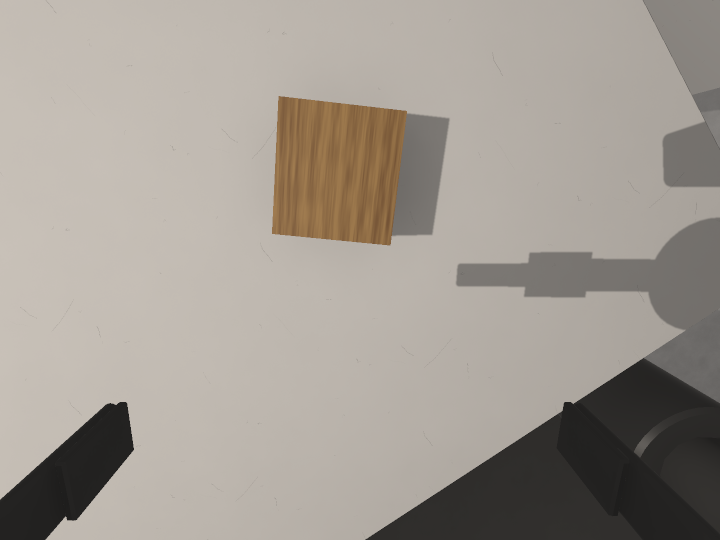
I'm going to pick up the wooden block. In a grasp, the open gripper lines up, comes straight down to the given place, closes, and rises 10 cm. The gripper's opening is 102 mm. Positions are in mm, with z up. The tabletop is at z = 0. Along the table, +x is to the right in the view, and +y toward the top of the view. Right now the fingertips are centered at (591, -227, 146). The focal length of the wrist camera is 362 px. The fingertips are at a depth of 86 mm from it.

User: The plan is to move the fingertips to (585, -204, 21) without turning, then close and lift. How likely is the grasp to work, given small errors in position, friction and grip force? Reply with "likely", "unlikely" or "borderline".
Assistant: borderline

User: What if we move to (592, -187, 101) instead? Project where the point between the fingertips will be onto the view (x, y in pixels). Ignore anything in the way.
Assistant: (349, 233)

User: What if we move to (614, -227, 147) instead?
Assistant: (444, 426)

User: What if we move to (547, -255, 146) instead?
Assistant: (175, 523)

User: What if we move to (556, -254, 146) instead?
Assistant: (210, 519)

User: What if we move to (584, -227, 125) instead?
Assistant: (325, 381)

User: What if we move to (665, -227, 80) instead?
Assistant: (525, 320)
